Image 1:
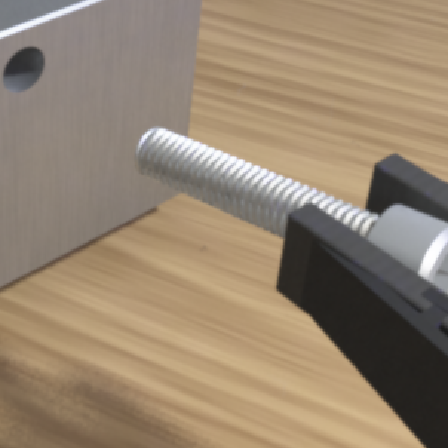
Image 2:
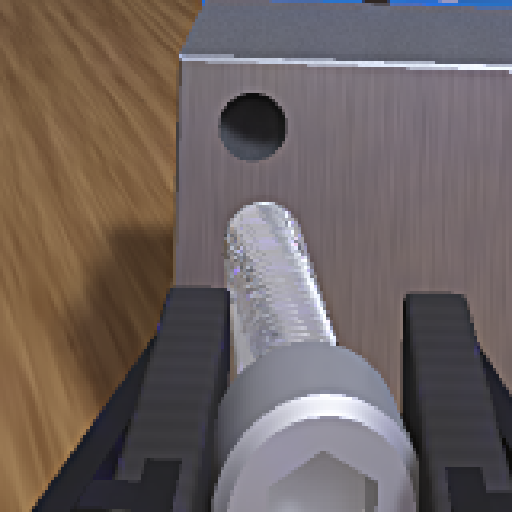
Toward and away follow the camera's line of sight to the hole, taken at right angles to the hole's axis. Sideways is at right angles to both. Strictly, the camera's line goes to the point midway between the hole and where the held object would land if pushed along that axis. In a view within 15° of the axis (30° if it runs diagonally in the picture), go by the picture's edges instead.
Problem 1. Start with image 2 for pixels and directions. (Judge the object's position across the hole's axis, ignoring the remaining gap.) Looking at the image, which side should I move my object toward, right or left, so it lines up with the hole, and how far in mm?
Left, 3.9 mm
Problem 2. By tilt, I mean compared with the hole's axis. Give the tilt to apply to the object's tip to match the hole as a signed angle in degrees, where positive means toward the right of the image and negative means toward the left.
+7°
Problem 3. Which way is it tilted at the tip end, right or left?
left
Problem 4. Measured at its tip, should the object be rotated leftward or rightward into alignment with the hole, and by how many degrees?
Rightward, 7°
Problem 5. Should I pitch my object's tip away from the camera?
No.
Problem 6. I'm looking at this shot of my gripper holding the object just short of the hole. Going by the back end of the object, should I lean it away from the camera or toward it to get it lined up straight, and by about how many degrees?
Away from the camera, 9°
